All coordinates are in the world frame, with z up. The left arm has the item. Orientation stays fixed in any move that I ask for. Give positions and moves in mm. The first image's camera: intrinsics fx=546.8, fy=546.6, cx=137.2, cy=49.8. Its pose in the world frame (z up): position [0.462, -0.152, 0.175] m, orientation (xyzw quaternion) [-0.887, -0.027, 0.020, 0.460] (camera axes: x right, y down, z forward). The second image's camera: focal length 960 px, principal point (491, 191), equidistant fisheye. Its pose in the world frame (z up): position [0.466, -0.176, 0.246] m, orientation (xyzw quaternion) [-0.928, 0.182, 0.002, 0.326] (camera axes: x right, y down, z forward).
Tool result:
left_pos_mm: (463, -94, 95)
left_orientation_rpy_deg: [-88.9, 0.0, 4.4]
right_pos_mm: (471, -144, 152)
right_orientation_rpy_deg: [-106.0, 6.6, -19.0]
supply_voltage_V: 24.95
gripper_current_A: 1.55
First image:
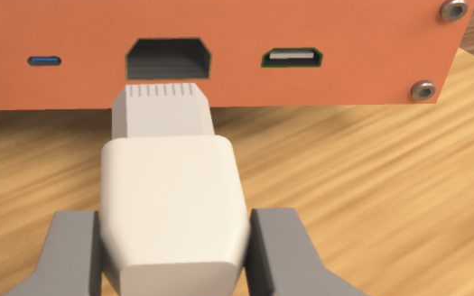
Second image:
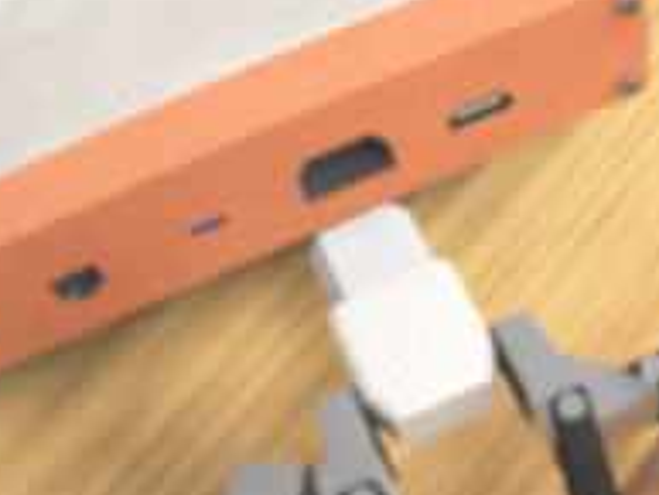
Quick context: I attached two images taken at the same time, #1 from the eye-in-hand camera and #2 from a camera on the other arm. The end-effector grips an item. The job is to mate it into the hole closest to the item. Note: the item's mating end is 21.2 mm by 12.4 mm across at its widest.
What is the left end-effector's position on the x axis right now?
463 mm
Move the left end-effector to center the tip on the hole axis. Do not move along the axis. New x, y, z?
(466, -94, 92)
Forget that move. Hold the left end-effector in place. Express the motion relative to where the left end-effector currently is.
(0, 0, 0)
